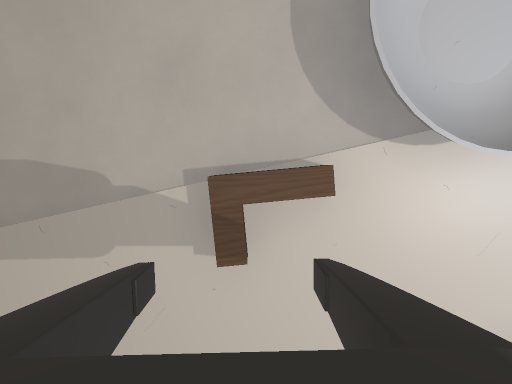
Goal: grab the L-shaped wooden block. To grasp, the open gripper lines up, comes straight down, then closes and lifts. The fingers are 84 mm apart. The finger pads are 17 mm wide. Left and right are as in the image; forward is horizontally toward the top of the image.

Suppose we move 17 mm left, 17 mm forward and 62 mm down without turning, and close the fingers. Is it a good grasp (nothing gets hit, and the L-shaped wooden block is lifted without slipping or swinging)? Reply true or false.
true

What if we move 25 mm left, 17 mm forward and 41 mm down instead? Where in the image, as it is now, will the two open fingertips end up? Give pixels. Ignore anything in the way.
(135, 229) and (264, 227)

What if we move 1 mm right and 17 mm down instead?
(166, 266) and (309, 263)
